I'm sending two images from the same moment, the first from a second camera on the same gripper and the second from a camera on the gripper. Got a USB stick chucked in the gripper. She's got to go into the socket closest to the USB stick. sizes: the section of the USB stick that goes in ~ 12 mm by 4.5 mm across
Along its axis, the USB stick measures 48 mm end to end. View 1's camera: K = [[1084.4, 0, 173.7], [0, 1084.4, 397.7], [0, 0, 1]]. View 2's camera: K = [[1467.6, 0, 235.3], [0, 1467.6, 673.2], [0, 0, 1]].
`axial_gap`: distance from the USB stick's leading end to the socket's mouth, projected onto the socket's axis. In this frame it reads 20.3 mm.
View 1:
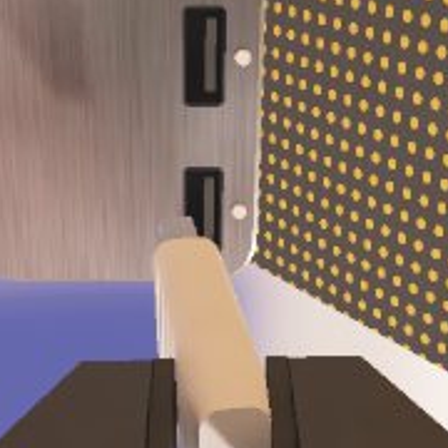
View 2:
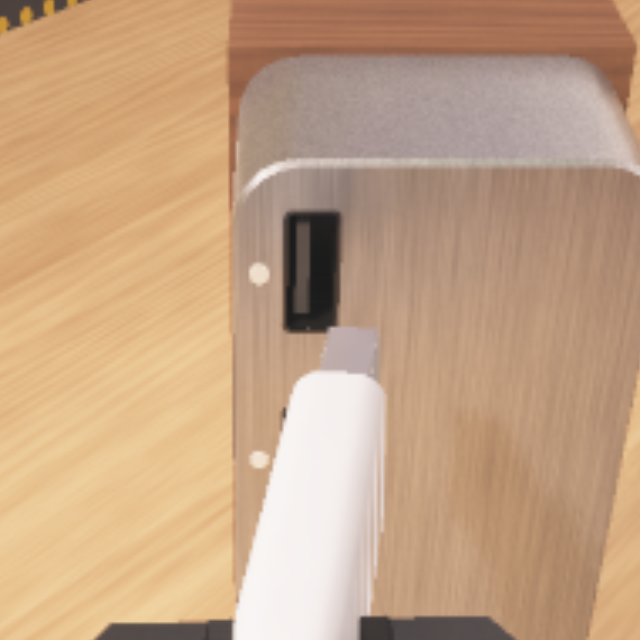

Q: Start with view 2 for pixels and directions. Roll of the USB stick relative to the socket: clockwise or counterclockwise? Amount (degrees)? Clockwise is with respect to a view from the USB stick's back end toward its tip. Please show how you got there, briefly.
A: Across its tip, its midline runs from [328, 385] to [378, 387]
Matched to the socket, that would run from [328, 384] to [378, 388]
So it's rolled about 2° counterclockwise
=> Counterclockwise, 2 deg
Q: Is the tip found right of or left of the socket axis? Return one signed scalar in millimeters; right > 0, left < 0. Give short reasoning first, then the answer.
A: Tip at [353, 386], socket at [311, 273]
Gap along the axis ≈ 20.3 mm
Pushed straight in, it lands at [345, 284]
Its miss has a component of 33.5 px right
Scale that way ≈ 9.93 px/mm
Offset = 33.5 / 9.93 = 3.4 mm
=> 3.4
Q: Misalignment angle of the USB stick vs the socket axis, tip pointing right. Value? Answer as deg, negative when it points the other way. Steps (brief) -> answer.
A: Tip at [353, 386]
30 mm back along its center line: [314, 586]
If it were straight, that would be at [368, 588]
The difference has a component of 54.4 px left
At about 13.28 px/mm, that's 54.4 / 13.28 = 4.1 mm
Its back end leans asin(4.1 / 30) = 8° that way, so its tip points right
=> 8
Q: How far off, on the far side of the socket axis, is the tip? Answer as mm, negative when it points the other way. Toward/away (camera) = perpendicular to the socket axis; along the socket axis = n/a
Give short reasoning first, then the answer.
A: View 2: tip at [353, 386], socket at [311, 273]
View 1: tip at [175, 260], socket at [202, 211]
Let g be the gap along the axis, d the offset away from view 2's camera, and s the offset to the right in view 2
s ≈ 3.4 mm
In view 2 it looks 10.1 mm out along the axis: 0.44 g + 0.9 d - 0.02 s = 10.1
In view 1 it looks 6.3 mm out along the axis: 0.37 g - 0.93 d + 0.07 s = 6.3
Solving: g = 20.1 mm, d = 1.5 mm
=> 1.5
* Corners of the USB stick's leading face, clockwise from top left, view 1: [156, 218], [191, 215], [194, 301], [160, 303]
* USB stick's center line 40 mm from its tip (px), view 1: [222, 427]
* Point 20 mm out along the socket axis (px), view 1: [202, 268]
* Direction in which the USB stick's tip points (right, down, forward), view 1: [-0.11, -0.51, 0.85]
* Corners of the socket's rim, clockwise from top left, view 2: [288, 214], [338, 214], [333, 329], [286, 329]
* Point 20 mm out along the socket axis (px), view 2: [315, 372]
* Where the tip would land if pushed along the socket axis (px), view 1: [178, 203]
